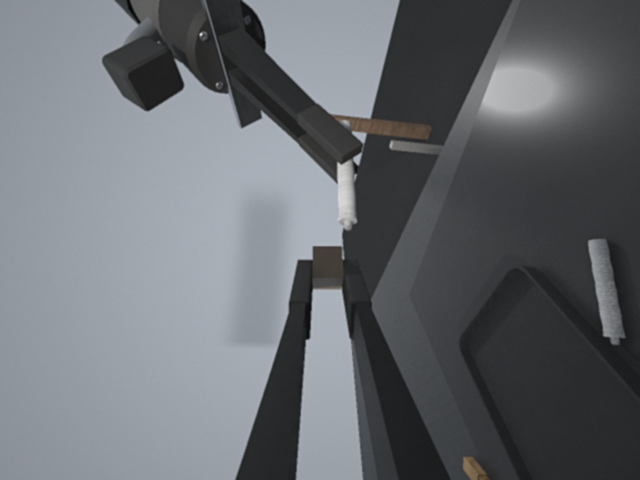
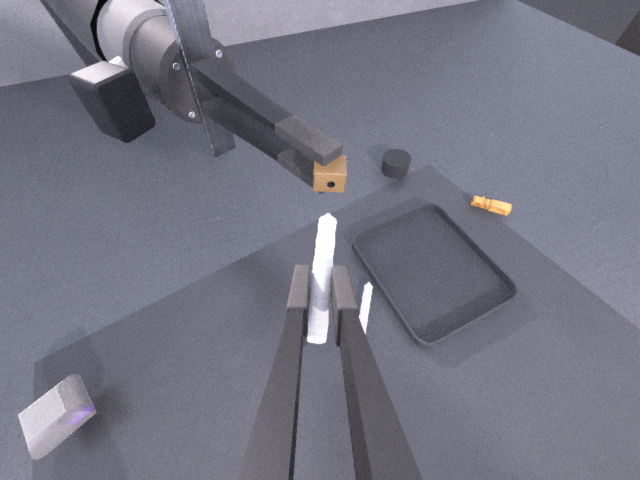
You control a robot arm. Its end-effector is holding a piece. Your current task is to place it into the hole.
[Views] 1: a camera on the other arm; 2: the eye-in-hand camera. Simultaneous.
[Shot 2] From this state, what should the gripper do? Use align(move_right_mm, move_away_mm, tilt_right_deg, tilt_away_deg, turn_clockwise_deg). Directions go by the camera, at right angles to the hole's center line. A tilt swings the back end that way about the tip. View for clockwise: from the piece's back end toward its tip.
align(1.8, -10.4, 5, 1, 0)
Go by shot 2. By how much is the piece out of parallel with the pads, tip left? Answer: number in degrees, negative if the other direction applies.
-5
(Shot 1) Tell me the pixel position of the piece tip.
[348, 229]
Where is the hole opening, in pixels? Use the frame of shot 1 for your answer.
[328, 253]
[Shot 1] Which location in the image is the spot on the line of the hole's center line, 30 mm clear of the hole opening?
[327, 203]
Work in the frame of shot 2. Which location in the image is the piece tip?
[328, 215]
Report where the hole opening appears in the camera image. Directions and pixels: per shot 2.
[331, 184]
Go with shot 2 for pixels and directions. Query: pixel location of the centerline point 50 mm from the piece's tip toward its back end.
[319, 298]
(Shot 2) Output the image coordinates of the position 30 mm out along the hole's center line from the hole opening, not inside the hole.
[331, 226]
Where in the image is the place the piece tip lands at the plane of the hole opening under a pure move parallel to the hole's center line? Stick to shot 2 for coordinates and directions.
[328, 197]
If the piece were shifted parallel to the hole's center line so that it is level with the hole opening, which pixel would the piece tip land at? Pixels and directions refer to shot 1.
[349, 253]
